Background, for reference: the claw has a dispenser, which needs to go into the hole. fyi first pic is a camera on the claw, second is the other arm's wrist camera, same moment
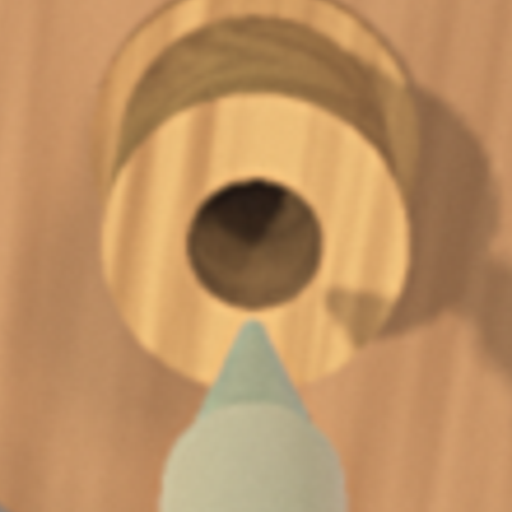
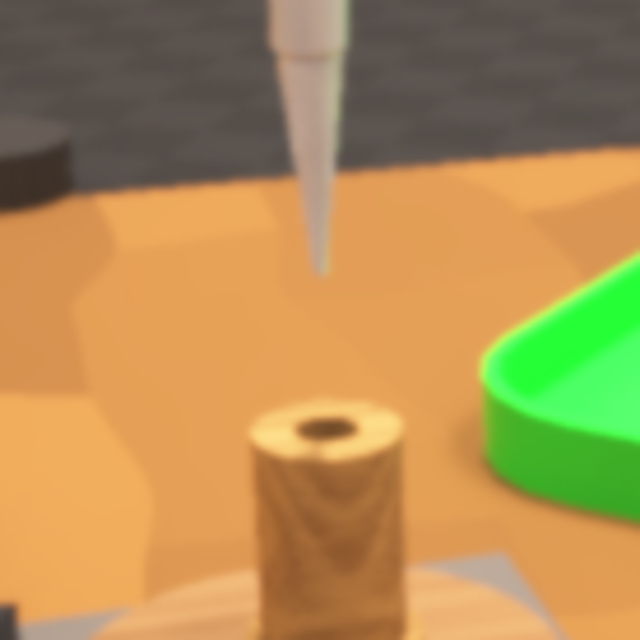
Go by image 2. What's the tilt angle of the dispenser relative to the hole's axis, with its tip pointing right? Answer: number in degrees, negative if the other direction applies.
0.1
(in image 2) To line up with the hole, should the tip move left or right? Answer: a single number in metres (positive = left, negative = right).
-0.0001
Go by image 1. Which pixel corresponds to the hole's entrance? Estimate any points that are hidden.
(255, 244)
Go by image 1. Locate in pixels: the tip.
(252, 332)
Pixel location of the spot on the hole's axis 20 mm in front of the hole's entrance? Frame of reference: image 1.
(256, 331)
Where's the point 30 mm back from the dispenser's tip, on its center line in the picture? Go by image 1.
(253, 505)
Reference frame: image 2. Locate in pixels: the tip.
(319, 273)
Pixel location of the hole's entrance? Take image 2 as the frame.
(326, 429)
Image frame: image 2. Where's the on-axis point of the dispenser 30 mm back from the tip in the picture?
(308, 26)
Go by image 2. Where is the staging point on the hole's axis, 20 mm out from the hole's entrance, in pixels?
(320, 274)
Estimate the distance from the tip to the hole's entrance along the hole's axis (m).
0.0201 m
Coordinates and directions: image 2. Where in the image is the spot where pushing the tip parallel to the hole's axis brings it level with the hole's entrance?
(326, 428)
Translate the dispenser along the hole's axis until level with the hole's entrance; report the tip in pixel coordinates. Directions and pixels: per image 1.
(252, 244)
